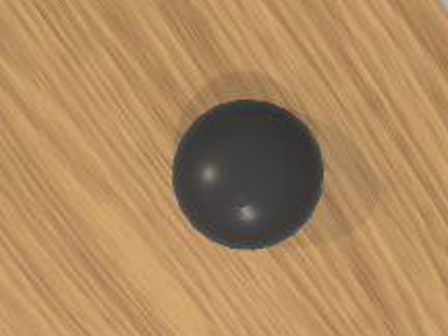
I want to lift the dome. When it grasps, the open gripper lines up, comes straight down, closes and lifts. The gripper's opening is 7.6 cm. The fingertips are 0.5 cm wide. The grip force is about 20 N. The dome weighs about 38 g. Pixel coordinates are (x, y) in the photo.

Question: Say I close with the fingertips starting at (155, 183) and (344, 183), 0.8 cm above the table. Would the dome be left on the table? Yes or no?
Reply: No
